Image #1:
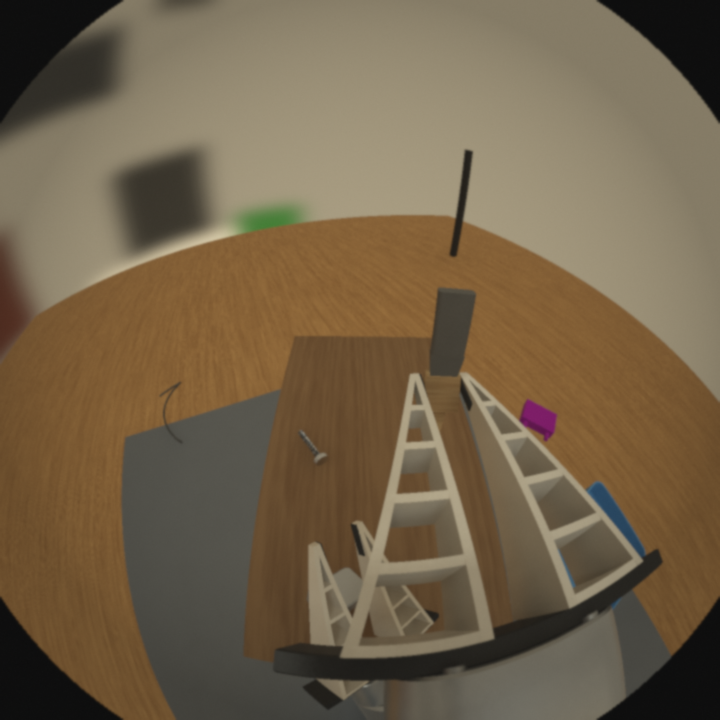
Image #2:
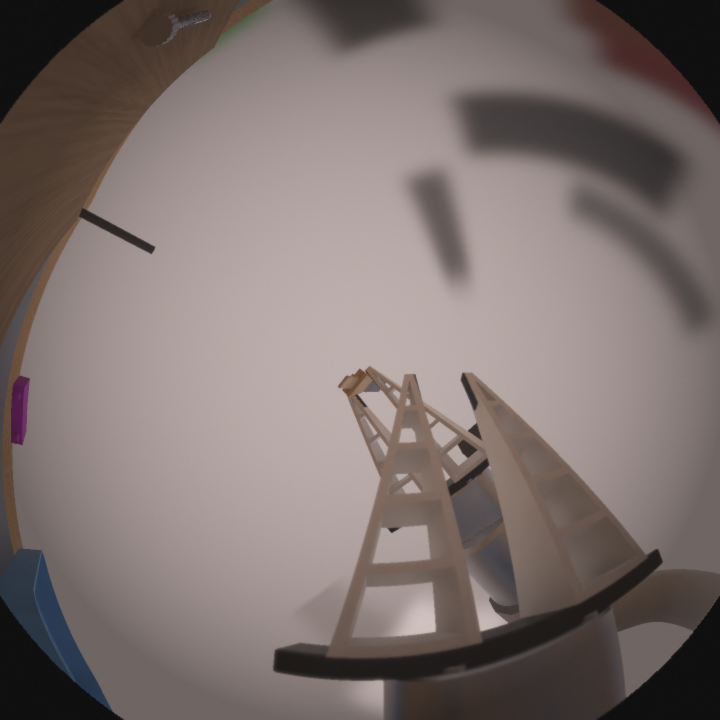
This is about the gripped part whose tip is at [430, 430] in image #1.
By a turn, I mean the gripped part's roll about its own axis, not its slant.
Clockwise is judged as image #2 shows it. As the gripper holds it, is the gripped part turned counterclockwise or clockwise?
Counterclockwise
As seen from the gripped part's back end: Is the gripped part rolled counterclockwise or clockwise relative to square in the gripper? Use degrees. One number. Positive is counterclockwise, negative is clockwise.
-6.5
